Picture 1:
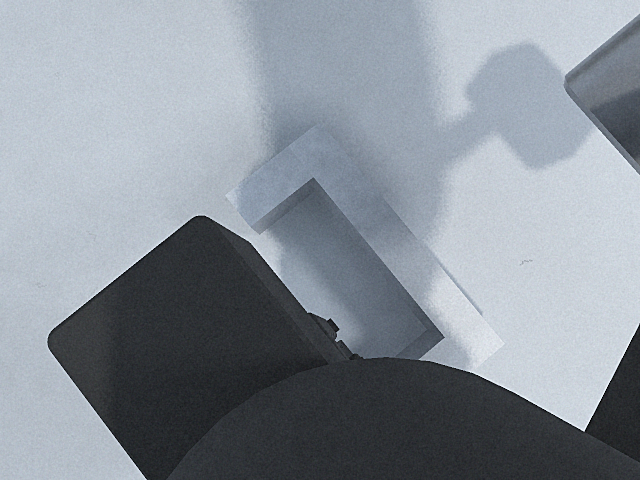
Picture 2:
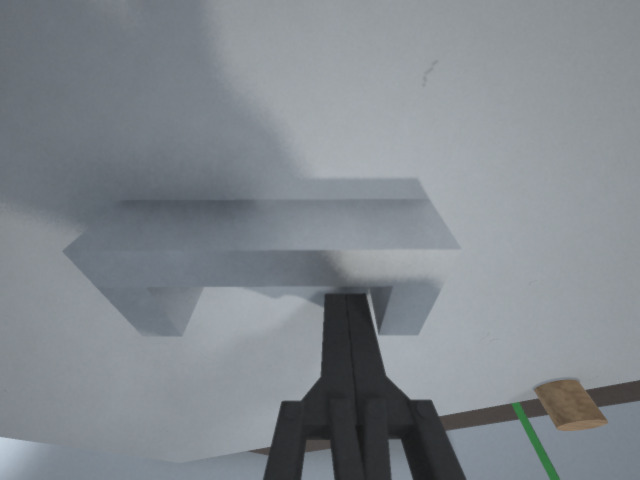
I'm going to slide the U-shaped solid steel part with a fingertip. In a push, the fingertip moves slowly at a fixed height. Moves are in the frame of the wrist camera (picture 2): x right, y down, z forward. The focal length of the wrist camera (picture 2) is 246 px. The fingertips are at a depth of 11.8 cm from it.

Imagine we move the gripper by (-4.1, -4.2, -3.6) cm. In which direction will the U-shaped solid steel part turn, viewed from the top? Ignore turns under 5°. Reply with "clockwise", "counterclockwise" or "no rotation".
no rotation
